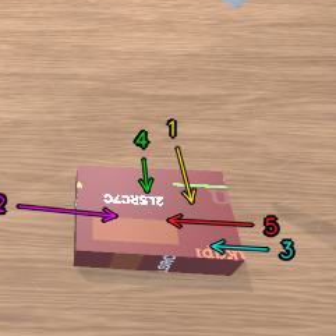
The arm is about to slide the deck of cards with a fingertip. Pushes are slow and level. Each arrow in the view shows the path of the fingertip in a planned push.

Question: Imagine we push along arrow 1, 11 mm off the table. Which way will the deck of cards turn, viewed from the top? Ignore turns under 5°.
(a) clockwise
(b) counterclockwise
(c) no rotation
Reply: a

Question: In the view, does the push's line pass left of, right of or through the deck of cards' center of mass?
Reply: Right of it

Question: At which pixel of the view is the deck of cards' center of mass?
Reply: (150, 217)

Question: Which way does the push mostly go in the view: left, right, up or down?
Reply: down
